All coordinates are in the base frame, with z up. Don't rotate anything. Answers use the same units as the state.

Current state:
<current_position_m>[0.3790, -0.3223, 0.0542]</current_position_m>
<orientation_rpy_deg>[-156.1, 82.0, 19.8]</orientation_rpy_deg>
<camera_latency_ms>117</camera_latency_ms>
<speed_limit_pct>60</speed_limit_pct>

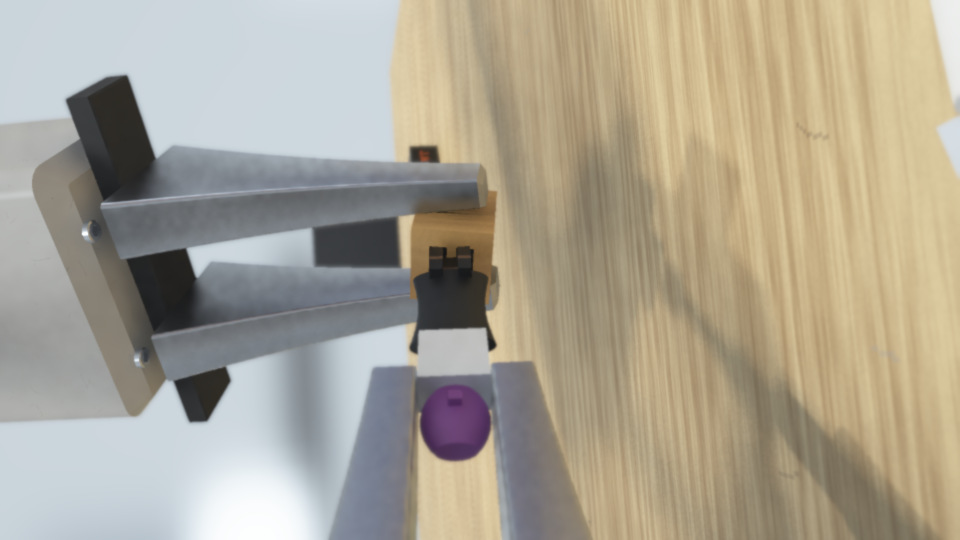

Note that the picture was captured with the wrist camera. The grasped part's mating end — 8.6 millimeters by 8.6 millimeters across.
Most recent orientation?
[-156.1, 82.0, 19.8]
